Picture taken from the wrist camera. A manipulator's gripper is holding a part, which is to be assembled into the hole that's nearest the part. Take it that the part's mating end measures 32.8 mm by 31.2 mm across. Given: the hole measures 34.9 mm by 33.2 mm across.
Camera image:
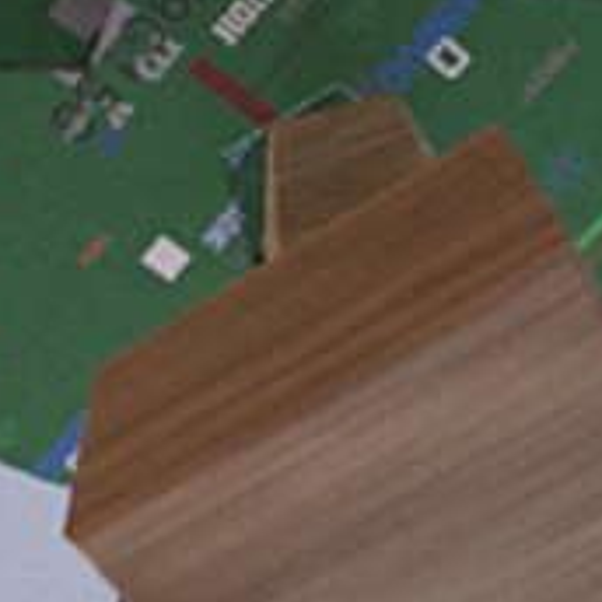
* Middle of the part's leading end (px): [354, 188]
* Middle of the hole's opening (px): [328, 194]
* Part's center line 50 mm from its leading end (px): [388, 326]
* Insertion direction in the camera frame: [-0.04, -0.53, 0.85]
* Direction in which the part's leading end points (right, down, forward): [0.00, -0.52, 0.85]
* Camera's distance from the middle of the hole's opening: 20.6 cm
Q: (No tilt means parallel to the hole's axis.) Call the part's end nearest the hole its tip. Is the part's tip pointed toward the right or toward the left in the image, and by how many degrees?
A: Toward the right, 1.9°
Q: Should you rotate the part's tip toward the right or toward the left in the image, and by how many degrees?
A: Toward the left, 1.9°
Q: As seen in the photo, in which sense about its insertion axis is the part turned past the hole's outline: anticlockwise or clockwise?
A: clockwise
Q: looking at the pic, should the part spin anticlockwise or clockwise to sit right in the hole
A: anticlockwise
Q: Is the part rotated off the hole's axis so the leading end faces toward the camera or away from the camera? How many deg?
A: Away, 1.3 degrees
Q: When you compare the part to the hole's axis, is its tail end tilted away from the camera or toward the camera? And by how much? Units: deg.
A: Toward, 1.3 degrees
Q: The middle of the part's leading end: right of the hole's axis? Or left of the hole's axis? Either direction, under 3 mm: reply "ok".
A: Right
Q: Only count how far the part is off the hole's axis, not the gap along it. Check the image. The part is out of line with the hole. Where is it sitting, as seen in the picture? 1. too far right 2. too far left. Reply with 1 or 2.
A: 1
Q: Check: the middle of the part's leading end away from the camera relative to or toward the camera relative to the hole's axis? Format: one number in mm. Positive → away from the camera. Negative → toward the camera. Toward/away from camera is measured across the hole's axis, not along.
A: -2
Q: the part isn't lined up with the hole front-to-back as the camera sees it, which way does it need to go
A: back, away from the camera
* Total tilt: 2.3 degrees
